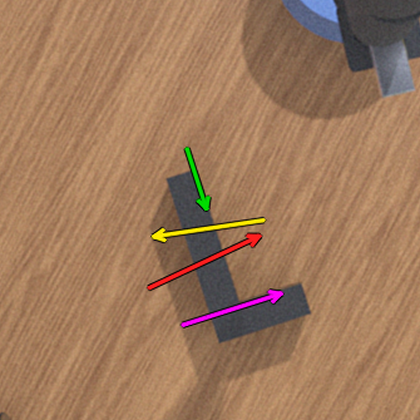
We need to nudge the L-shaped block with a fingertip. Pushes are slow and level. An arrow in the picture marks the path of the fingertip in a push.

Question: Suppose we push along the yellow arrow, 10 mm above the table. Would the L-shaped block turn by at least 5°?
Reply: Yes.
